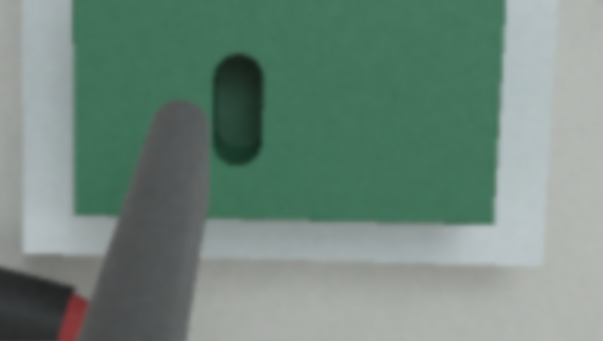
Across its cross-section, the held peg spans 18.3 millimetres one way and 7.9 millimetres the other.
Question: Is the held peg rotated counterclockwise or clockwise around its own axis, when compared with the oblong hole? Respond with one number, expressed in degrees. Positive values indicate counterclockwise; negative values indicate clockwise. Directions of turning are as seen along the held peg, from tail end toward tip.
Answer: 0
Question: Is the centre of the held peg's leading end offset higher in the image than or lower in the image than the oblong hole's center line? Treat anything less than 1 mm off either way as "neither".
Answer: Lower
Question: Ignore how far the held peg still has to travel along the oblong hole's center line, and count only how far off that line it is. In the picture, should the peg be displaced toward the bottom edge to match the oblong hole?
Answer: No
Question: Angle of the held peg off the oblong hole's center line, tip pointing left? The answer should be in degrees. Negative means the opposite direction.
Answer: 0
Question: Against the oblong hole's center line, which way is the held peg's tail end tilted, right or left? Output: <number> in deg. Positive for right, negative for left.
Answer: 0
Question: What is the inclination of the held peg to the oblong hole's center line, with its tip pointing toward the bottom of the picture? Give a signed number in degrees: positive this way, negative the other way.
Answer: -6
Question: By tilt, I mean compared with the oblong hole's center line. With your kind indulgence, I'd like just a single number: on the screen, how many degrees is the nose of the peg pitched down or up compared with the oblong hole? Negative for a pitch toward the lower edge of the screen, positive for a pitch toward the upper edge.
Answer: +6°
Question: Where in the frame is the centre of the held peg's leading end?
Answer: (179, 165)
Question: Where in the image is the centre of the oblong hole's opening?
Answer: (237, 110)
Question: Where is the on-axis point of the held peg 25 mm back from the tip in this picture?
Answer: (167, 218)
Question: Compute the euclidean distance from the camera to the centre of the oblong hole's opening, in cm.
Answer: 25.6 cm
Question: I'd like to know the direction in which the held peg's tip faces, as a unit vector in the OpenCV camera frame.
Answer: [0.08, -0.31, 0.95]
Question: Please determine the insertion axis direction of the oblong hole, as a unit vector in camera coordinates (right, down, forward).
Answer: [0.08, -0.21, 0.98]
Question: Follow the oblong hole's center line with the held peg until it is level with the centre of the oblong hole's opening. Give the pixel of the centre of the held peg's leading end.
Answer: (197, 122)
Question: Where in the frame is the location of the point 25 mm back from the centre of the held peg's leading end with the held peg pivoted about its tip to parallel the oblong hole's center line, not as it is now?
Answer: (166, 198)
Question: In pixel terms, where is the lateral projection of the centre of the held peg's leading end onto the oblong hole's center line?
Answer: (228, 151)
